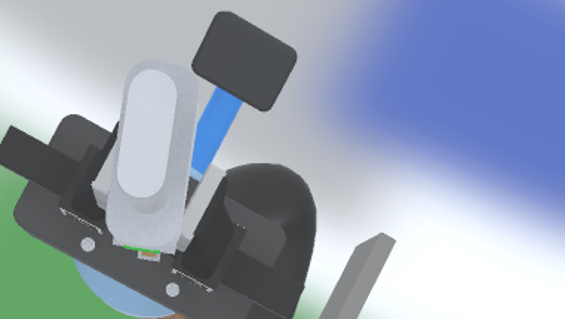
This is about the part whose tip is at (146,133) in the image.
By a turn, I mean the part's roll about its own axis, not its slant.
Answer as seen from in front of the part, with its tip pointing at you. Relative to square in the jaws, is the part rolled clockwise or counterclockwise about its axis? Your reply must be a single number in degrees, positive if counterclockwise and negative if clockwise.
19.3
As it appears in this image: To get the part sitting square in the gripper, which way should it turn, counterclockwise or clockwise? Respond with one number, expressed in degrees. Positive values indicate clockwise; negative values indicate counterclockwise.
19.3
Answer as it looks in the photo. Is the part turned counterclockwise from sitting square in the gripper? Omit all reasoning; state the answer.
yes
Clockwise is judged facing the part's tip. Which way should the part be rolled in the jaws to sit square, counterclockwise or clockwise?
clockwise
